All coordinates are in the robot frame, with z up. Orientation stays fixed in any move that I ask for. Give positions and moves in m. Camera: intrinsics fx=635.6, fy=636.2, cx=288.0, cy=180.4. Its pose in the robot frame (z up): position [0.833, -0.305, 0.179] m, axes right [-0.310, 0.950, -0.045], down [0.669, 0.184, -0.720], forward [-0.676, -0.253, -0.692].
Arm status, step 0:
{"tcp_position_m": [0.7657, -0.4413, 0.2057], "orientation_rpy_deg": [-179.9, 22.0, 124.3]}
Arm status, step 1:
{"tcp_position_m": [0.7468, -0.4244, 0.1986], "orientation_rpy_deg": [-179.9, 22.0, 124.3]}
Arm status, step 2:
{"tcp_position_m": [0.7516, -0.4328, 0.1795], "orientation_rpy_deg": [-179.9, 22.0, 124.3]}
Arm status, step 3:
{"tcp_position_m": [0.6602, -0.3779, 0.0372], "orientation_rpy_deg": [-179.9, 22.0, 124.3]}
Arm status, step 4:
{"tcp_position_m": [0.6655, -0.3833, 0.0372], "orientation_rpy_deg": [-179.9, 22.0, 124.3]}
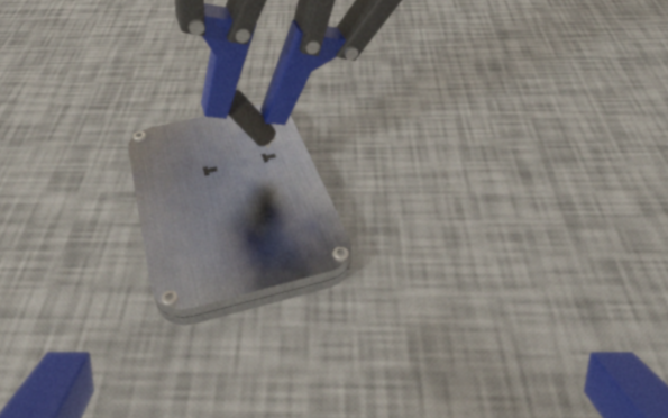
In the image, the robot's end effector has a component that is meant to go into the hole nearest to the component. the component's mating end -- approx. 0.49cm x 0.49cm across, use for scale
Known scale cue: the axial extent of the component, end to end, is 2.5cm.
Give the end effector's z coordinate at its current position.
0.0372 m

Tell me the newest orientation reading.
[-179.9, 22.0, 124.3]

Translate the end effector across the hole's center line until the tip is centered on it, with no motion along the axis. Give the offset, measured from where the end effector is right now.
[-0.0034, -0.0026, 0.0000]
